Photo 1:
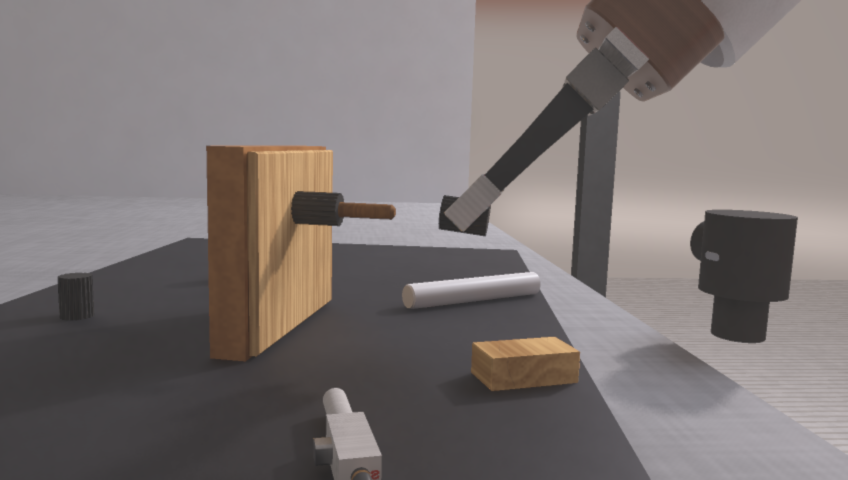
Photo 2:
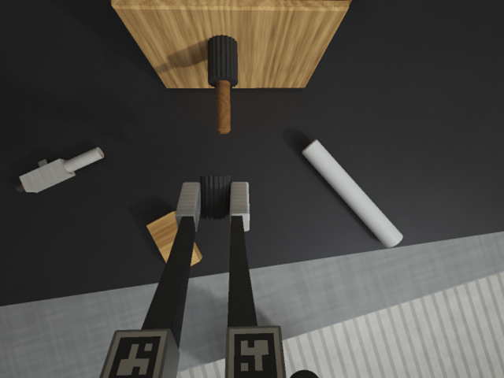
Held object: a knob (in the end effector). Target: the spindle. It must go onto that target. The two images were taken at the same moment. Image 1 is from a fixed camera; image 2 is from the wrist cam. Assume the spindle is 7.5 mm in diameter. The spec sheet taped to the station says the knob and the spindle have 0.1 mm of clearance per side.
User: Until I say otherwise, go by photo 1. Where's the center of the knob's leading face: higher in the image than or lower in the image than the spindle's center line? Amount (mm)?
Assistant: higher, 1.1 mm

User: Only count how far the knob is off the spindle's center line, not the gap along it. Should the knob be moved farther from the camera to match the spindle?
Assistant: Yes

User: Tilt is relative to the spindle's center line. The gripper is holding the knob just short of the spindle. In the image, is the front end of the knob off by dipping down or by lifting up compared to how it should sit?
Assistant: up

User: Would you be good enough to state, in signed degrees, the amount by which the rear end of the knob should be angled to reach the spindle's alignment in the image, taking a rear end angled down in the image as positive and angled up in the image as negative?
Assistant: -5.8°
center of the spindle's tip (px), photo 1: [395, 212]
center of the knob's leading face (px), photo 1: [441, 212]
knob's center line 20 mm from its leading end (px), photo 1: [483, 218]
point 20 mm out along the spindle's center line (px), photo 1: [435, 214]
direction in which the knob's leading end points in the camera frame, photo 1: [-0.98, -0.15, 0.15]
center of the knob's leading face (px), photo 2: [215, 175]
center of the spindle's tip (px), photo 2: [223, 133]
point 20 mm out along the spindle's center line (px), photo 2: [224, 169]
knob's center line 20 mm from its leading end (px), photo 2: [216, 212]
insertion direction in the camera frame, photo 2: [-0.02, -1.00, 0.04]
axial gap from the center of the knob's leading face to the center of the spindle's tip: 23.5 mm
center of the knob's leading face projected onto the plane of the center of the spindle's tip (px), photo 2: [215, 132]
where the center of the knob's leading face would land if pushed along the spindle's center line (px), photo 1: [393, 209]

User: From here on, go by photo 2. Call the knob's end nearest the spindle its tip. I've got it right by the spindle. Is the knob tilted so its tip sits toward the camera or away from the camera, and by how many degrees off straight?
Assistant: Tip toward the camera, 5.8°
